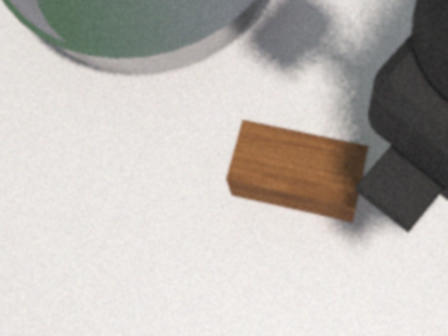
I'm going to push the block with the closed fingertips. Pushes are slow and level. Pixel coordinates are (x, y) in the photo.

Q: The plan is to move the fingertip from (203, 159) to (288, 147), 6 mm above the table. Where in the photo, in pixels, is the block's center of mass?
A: (298, 171)

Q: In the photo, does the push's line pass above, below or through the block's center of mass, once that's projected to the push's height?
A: Above it

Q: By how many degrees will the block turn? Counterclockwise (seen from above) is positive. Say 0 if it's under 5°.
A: -34
